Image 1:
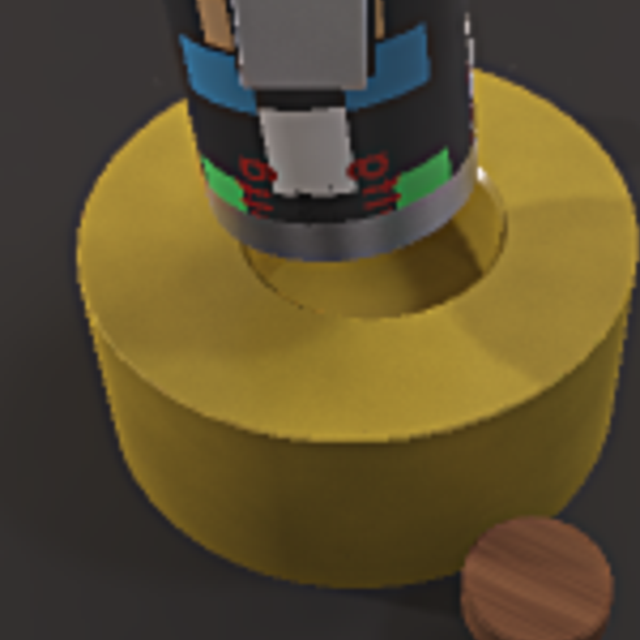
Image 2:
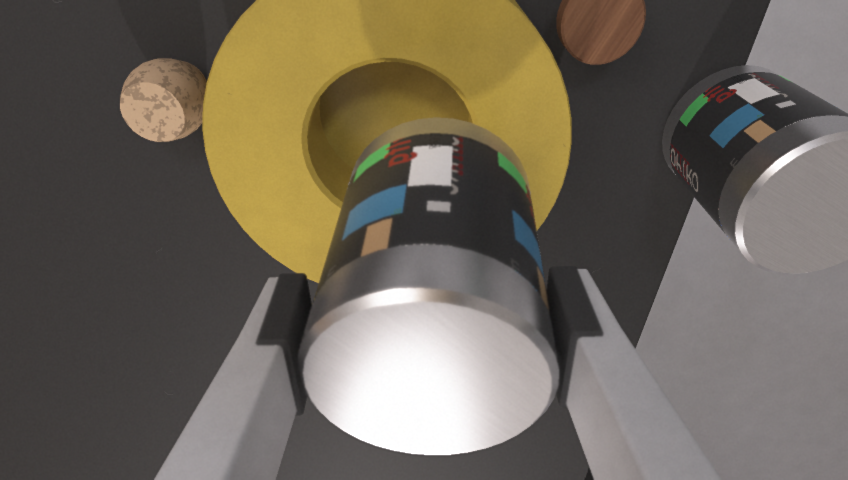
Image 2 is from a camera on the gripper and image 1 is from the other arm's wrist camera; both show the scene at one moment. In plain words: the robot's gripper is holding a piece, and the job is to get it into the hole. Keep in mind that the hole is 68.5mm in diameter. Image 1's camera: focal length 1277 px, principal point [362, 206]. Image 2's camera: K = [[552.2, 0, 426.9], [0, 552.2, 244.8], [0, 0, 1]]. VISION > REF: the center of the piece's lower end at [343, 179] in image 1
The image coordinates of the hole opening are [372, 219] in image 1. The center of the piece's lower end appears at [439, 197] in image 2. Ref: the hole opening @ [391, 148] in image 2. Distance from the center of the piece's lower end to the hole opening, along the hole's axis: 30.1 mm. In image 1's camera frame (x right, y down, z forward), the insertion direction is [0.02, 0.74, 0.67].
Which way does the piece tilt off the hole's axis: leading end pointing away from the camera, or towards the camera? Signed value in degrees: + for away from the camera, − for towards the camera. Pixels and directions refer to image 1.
-4

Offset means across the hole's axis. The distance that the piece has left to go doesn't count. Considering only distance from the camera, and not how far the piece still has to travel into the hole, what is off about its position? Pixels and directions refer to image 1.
It is too close to the camera

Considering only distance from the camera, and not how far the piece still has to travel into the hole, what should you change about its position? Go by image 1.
Move it farther from the camera
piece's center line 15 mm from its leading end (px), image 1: [335, 127]
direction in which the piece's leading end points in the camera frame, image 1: [0.11, 0.78, 0.61]
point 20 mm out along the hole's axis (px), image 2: [389, 170]
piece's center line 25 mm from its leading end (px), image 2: [436, 239]
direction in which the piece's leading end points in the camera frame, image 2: [0.05, -0.63, 0.77]
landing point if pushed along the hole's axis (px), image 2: [436, 161]
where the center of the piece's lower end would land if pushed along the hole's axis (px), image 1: [347, 267]

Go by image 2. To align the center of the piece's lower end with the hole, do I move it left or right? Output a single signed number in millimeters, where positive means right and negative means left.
-18.4

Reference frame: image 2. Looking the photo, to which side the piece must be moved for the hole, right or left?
Left
